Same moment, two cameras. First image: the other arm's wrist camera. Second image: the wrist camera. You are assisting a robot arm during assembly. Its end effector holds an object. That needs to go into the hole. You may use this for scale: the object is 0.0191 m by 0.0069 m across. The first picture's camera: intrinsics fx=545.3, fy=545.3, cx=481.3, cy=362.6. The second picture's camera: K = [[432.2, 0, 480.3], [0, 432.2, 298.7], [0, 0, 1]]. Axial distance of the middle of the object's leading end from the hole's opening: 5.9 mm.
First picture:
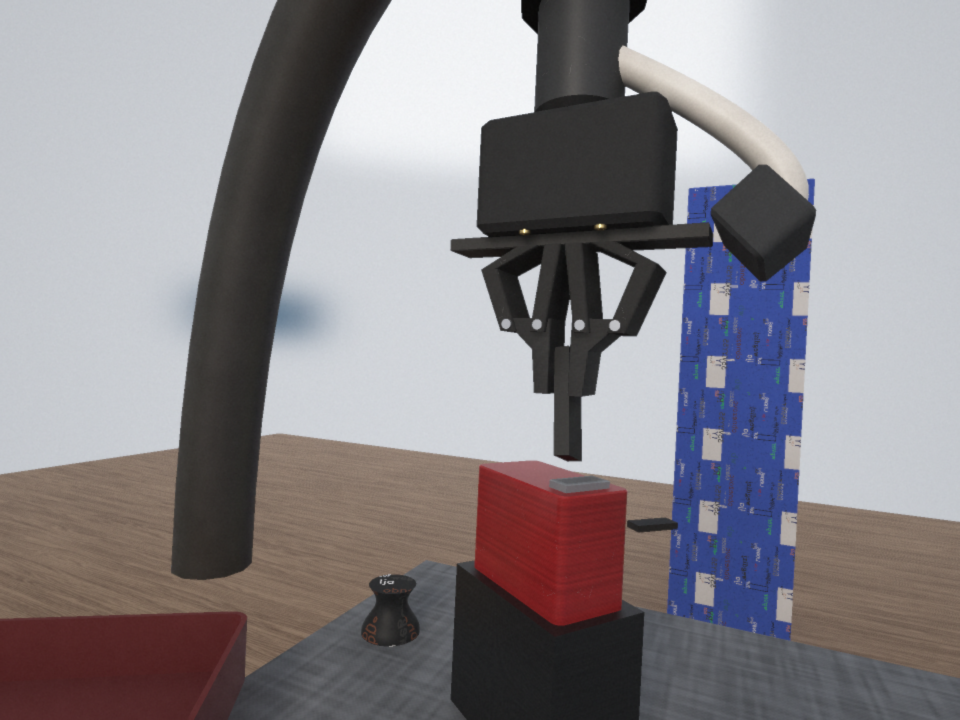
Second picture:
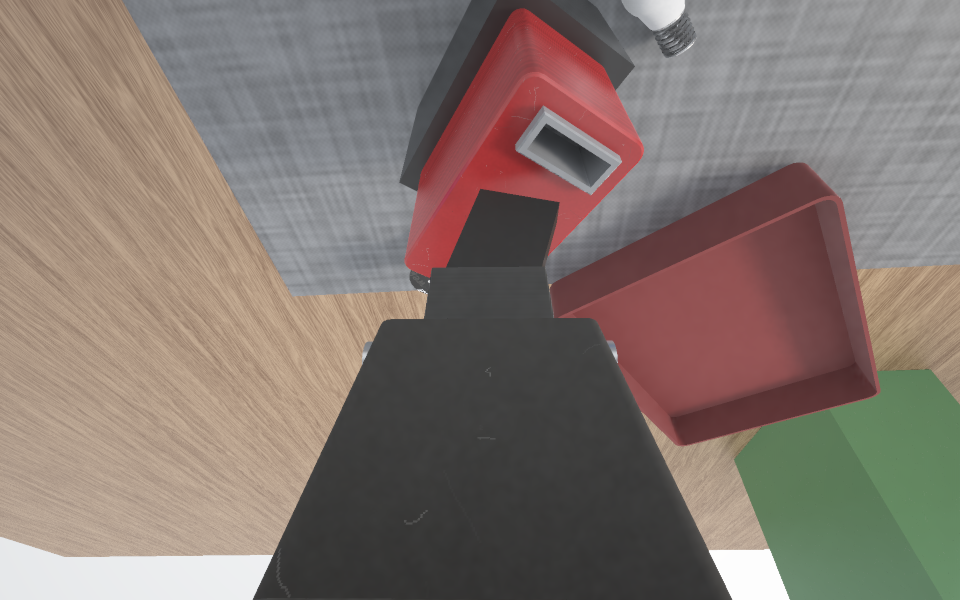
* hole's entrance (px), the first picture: (579, 479)
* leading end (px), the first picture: (568, 458)
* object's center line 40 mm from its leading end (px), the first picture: (568, 371)
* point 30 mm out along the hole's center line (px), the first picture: (583, 407)
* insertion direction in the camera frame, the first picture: [-0.05, 1.00, 0.01]
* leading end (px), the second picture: (519, 205)
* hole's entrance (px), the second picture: (569, 157)
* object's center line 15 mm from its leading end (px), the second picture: (503, 251)
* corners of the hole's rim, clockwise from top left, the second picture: (546, 123), (611, 165), (590, 187), (526, 149)
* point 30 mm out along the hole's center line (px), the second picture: (590, 238)
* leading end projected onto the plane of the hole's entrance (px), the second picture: (517, 191)
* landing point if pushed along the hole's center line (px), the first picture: (567, 472)
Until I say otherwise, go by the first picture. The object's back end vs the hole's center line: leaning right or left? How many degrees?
left, 2.8 degrees
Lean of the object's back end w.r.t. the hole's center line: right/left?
left
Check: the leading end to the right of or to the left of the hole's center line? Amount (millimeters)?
left, 5.4 mm
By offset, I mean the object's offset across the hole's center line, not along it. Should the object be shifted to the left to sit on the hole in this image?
No
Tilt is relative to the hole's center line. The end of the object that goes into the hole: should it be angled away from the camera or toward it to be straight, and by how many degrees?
Away from the camera, 18.0°
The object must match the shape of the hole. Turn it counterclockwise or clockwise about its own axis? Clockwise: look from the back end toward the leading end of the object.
clockwise
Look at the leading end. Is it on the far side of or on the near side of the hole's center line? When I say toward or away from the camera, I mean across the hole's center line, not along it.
far side
